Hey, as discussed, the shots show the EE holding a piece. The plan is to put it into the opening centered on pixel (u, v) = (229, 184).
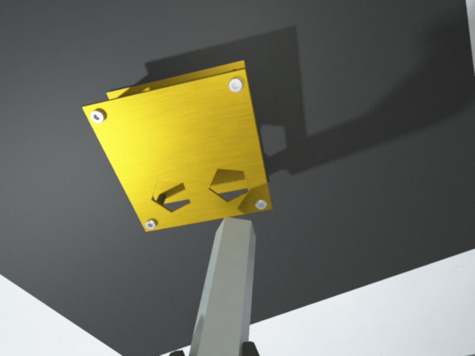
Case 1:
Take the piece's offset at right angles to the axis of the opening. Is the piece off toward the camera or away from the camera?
away from the camera
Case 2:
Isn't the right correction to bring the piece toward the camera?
Yes
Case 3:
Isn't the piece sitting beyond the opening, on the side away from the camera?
Yes
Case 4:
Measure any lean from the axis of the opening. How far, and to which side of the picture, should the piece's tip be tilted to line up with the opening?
6° to the left
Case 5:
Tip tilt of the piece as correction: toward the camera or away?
As correction, the tip should be tilted 8° away from the camera.
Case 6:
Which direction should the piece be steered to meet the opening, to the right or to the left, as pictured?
It should be steered to the left.
